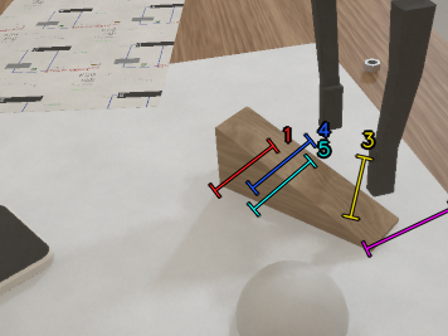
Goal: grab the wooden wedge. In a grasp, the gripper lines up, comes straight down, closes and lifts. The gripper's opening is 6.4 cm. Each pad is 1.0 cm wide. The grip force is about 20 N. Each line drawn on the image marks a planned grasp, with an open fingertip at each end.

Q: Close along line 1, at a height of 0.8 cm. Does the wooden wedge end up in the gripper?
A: Yes
